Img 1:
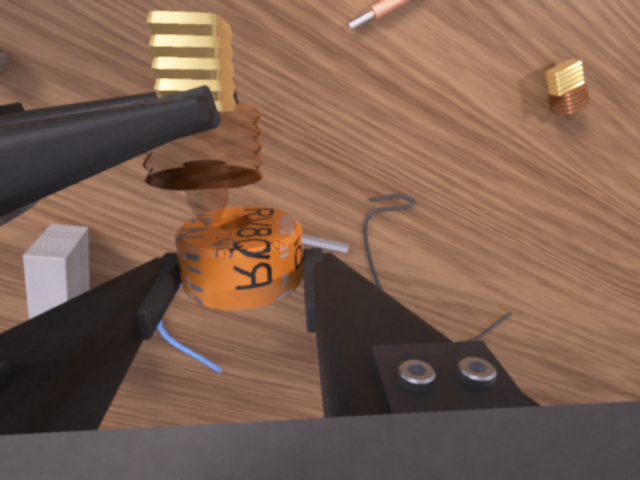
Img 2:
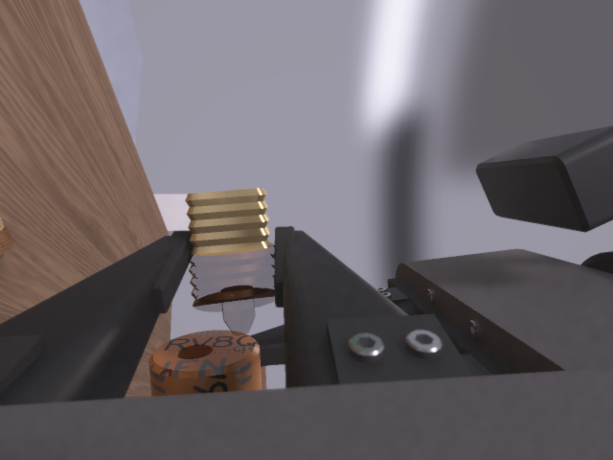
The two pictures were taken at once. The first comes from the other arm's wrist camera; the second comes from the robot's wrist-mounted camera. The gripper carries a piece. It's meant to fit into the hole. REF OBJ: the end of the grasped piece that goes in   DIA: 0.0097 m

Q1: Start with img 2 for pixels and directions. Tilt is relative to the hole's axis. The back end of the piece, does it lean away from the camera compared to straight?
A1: Yes
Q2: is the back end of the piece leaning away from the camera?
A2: yes
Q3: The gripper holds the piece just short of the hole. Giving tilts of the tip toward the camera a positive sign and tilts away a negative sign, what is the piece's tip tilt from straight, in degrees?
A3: +2°
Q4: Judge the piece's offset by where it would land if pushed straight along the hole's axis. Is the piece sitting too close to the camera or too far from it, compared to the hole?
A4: Too close
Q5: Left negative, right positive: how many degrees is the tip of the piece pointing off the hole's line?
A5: 2°
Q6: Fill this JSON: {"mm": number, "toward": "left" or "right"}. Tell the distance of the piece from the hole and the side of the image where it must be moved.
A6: {"mm": 14.1, "toward": "left"}
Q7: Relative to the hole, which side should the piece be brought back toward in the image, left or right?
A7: Left
